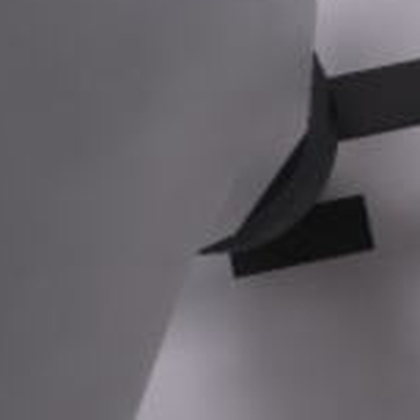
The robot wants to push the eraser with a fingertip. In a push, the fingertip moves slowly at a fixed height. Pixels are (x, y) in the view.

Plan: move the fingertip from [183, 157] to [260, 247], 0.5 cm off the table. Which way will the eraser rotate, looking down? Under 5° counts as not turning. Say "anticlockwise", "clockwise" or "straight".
anticlockwise
